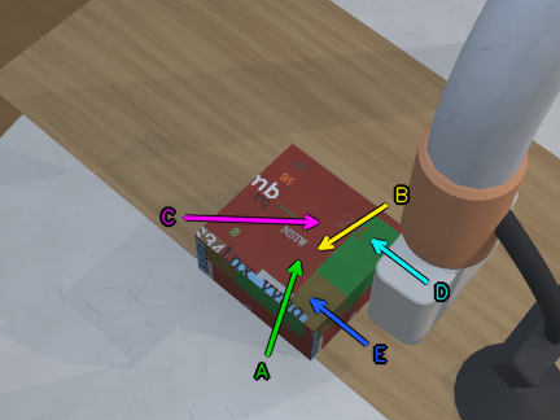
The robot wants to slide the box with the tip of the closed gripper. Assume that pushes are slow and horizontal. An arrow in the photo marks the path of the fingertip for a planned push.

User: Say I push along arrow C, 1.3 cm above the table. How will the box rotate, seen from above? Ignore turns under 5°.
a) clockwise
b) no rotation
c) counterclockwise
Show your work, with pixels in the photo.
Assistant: The push goes from [185, 217] to [316, 222].
In the photo, it goes mostly right.
The center of mass is at [301, 250]. Projected to the push's height, it's at [300, 258].
The push's line passes above the center of mass.
Pushing right, above the center of mass, turns it clockwise.
Answer: a
